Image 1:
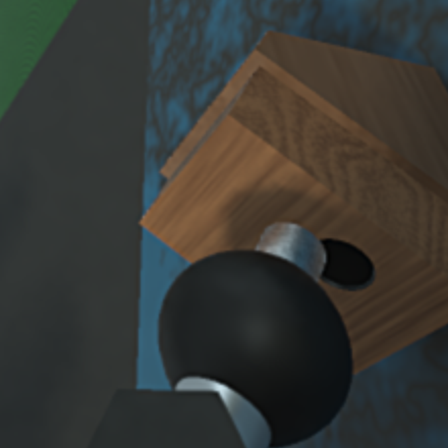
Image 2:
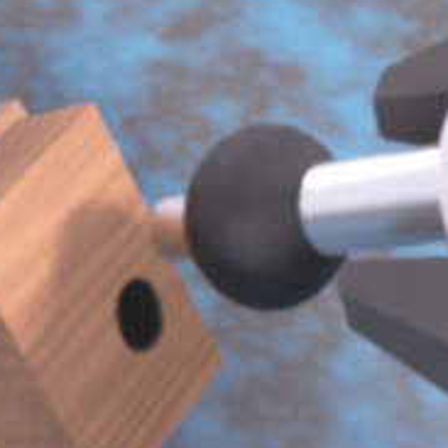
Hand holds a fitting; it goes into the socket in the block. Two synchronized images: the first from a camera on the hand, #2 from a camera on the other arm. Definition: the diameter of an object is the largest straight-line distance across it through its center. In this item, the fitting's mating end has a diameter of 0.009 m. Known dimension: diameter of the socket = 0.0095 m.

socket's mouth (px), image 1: (340, 265)
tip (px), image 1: (294, 246)
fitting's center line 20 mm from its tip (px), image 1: (239, 372)
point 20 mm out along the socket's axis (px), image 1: (304, 381)
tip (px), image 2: (171, 231)
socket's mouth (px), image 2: (140, 315)
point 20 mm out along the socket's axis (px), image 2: (261, 301)
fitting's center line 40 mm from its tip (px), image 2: (433, 194)
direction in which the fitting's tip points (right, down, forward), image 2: [-0.66, 0.01, 0.75]
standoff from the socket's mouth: 7 mm
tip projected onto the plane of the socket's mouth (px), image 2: (129, 238)
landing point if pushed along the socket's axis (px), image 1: (308, 211)
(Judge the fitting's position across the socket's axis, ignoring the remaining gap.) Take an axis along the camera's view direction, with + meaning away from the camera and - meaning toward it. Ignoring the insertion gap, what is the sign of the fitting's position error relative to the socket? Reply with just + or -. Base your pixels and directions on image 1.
-
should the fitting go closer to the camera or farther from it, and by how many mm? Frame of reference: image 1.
farther from the camera, 8 mm
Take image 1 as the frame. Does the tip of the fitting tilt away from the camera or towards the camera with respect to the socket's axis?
towards
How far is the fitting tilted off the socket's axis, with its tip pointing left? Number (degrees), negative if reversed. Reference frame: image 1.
-2
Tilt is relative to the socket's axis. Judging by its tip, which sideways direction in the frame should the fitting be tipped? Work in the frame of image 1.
Left
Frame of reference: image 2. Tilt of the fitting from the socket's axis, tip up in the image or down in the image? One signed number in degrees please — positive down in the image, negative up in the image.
-1
